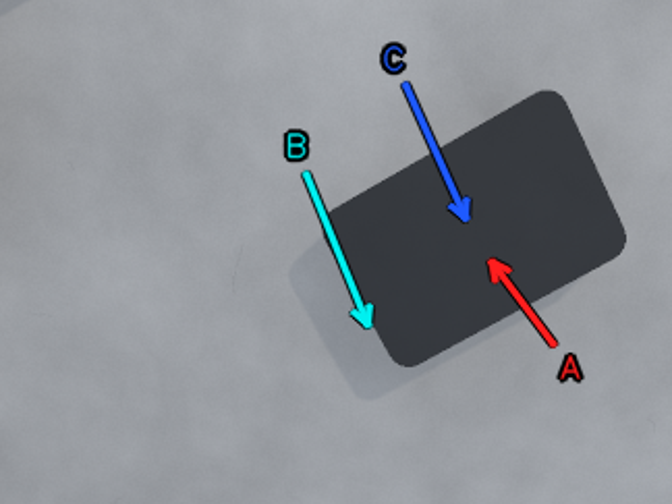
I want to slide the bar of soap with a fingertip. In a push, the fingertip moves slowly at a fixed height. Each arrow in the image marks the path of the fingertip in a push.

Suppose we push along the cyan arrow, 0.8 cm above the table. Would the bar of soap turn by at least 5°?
Yes
